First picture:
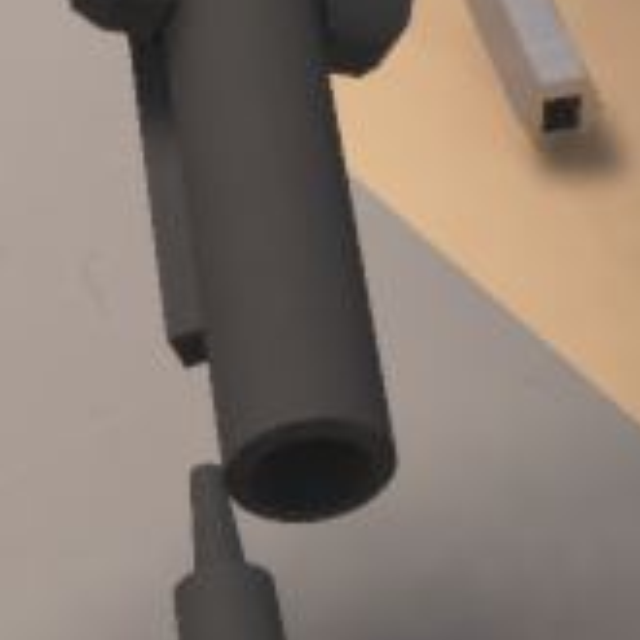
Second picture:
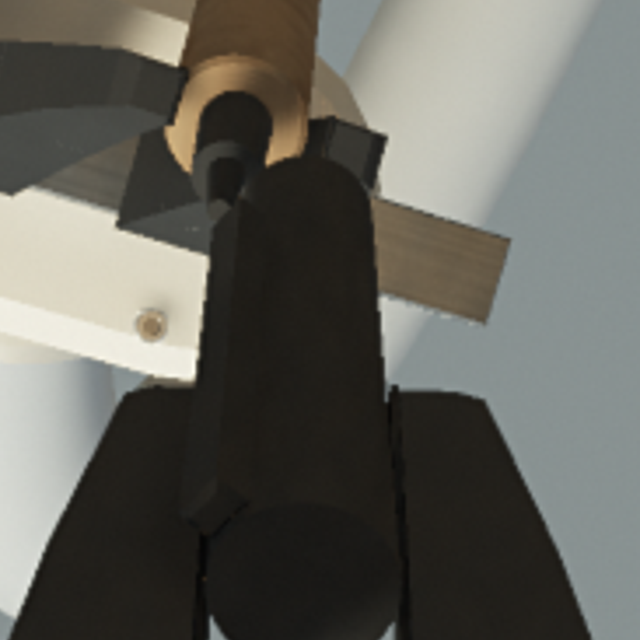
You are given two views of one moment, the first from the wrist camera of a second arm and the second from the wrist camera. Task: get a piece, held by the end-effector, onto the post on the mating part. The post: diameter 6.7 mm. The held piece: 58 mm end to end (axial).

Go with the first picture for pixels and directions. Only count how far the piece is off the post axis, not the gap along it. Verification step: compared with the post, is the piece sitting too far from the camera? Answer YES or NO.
YES

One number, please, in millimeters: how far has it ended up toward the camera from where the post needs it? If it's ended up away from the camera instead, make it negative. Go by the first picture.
-3 mm

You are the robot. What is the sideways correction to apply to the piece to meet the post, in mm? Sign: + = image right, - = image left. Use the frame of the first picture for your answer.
-6 mm

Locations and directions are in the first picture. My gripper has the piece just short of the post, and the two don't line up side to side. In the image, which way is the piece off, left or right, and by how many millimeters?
Right, 6 mm

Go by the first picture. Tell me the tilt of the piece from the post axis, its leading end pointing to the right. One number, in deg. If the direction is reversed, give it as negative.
-1

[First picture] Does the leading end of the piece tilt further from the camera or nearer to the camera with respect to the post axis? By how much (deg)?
2 deg nearer

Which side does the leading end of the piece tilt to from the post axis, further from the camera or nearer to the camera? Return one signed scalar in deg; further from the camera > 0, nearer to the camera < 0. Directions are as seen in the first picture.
-2
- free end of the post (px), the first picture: (205, 472)
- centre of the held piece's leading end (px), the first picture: (311, 475)
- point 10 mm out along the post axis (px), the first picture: (184, 335)
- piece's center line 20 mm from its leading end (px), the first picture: (271, 221)
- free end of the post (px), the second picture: (219, 211)
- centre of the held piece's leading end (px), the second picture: (305, 217)
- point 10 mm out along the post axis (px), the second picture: (209, 261)
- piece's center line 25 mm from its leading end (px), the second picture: (304, 344)
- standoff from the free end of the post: 0 mm
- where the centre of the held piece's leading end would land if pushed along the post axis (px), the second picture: (305, 216)
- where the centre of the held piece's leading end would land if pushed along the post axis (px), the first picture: (312, 480)

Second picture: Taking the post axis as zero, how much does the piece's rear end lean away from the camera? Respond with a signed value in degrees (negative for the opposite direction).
-2

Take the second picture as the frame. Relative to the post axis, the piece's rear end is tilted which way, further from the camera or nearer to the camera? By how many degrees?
2 deg nearer
